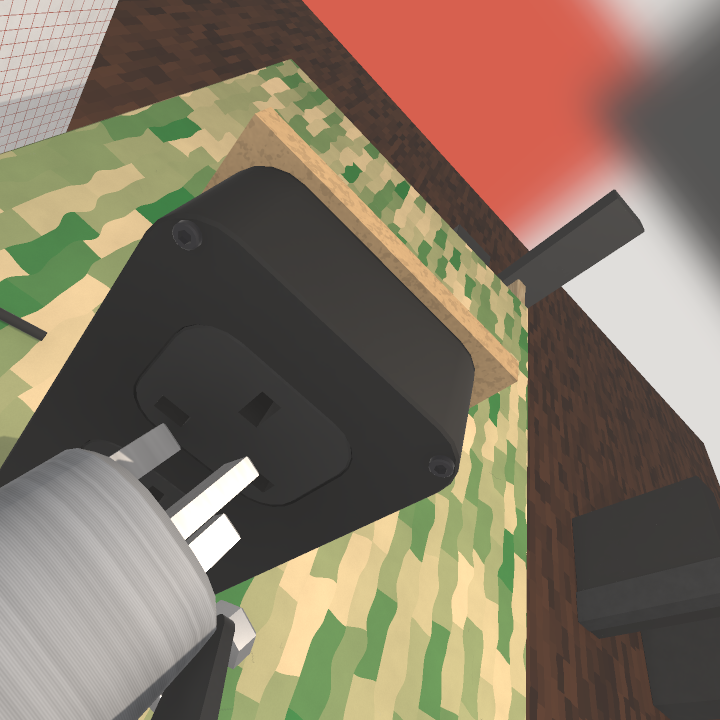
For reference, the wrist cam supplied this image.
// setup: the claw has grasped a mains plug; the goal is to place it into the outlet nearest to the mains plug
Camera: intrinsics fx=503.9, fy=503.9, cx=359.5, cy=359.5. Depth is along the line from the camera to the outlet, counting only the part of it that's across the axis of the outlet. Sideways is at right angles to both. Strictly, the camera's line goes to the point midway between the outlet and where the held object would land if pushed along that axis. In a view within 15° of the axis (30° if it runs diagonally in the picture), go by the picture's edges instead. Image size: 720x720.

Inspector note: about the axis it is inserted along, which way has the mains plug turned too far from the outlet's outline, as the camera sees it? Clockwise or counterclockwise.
clockwise
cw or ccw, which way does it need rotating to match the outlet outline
ccw
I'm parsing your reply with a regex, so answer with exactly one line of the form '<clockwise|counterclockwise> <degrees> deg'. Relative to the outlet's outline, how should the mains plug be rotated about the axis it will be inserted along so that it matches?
counterclockwise 8 deg
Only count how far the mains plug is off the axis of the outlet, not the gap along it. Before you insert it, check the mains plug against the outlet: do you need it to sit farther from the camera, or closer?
Closer
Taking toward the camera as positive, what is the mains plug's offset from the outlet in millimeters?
-6.8 mm
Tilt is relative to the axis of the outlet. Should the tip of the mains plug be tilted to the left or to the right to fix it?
The tip should be tilted to the left.
